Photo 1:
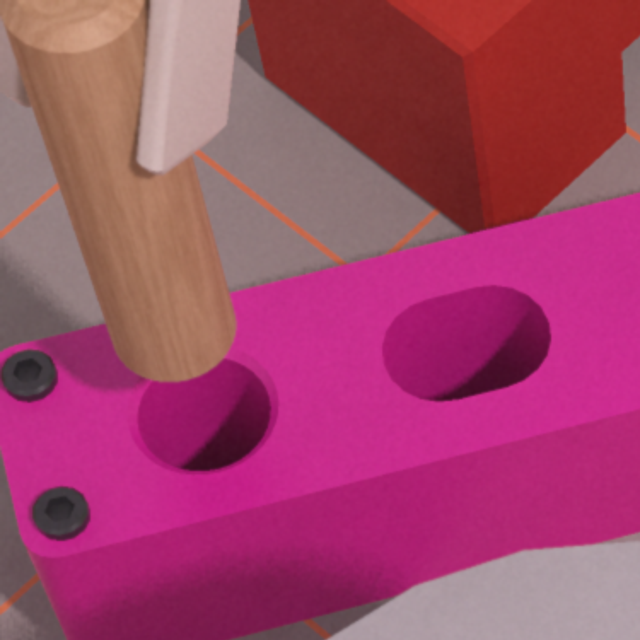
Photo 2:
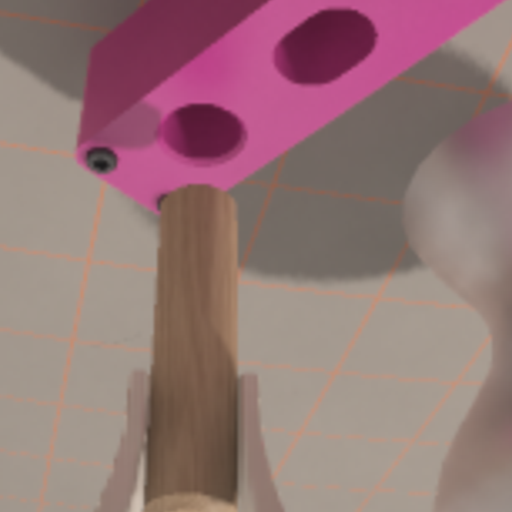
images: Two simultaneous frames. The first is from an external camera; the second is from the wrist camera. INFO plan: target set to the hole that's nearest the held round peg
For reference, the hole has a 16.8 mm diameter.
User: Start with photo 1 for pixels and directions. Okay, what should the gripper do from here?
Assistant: It's lined up and straight, so slide it straight in.
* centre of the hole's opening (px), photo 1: (202, 409)
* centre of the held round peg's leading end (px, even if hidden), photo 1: (176, 337)
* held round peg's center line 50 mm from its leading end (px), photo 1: (101, 89)
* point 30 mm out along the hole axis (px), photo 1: (163, 280)
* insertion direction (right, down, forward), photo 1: [-0.03, 0.44, 0.90]
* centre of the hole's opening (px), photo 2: (201, 136)
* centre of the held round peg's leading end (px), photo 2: (198, 201)
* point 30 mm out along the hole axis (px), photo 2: (198, 249)
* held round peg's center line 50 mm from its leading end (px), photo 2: (192, 425)
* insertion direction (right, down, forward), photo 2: [0.02, -0.65, 0.76]
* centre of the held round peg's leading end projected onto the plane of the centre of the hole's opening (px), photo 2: (200, 137)
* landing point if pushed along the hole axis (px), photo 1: (199, 410)
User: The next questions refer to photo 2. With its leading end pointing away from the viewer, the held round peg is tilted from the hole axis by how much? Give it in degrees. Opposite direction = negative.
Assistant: 0
